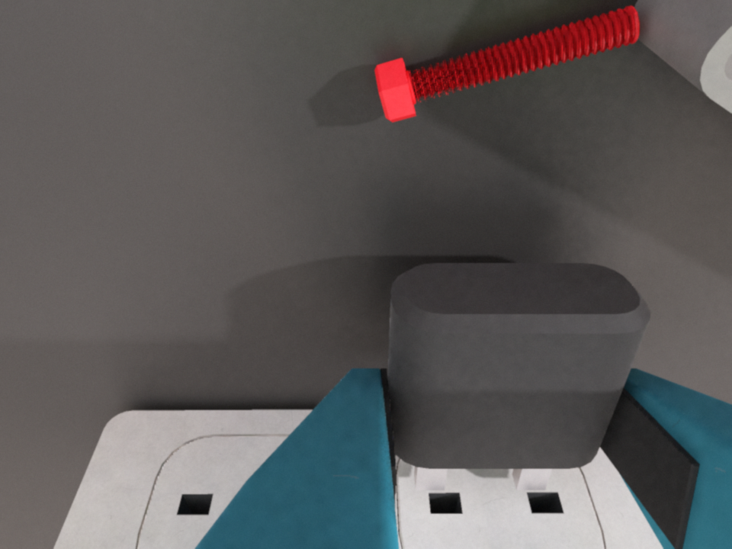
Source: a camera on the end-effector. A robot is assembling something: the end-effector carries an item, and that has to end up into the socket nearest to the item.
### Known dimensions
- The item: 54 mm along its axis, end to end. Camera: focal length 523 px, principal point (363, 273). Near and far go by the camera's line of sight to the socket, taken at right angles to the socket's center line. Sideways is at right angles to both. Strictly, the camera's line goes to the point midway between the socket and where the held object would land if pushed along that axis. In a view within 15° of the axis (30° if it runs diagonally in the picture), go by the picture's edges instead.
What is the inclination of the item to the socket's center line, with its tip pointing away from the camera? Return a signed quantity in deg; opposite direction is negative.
-7

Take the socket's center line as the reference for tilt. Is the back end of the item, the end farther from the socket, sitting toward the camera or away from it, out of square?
Away from it

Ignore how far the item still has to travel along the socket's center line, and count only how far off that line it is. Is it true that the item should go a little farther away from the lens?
No

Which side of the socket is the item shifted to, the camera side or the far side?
The far side, 1.2 mm.

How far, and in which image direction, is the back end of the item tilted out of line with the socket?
3° to the left

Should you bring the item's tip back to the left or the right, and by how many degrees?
The left, 3°

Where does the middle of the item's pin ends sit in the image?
(478, 483)

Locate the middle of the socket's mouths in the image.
(495, 502)

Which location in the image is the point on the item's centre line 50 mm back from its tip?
(515, 304)

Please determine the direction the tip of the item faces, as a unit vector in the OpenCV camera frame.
[0.00, 0.83, 0.56]

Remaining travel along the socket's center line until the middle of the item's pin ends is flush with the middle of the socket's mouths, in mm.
2.8 mm

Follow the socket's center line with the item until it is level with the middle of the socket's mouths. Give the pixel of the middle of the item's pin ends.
(476, 489)

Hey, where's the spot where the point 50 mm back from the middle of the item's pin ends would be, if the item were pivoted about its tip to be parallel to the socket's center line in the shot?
(521, 330)
